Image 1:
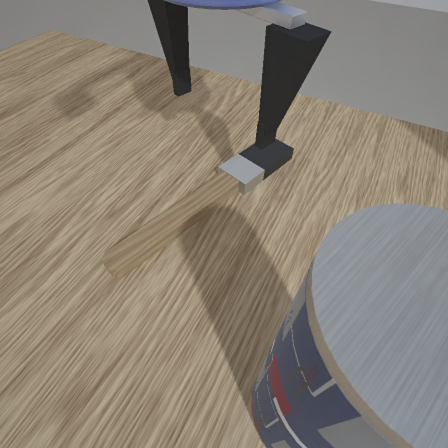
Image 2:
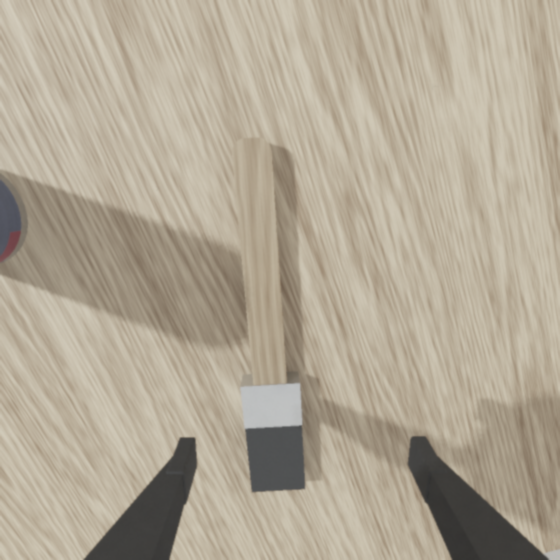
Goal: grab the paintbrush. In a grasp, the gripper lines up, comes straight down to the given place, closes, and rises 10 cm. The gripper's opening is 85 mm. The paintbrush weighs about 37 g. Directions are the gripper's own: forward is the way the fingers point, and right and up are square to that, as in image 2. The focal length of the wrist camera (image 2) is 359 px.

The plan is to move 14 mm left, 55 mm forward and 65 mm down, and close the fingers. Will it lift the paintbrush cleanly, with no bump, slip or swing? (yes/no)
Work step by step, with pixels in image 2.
Open fingertips: (200, 476) and (342, 475)
Their height above the table: 8 mm
Way in: clear.
The fingers overlap it by 4 mm from their tips.
Width at the pads: 32 mm
Once gripped, the pads press on it head-on.
Weight: about 37 g
Center of mass: (268, 356), 78 mm horizontally from the middle of where it's gripped
The pads can hold that.
Answer: yes

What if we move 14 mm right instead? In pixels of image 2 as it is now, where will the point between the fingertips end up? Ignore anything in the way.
(338, 450)

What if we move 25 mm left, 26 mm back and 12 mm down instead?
(233, 535)

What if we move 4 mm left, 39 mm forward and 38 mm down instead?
(289, 458)

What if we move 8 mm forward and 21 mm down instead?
(299, 477)

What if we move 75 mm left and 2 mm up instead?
(114, 447)

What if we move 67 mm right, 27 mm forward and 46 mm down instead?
(429, 489)

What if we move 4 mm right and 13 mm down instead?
(313, 477)
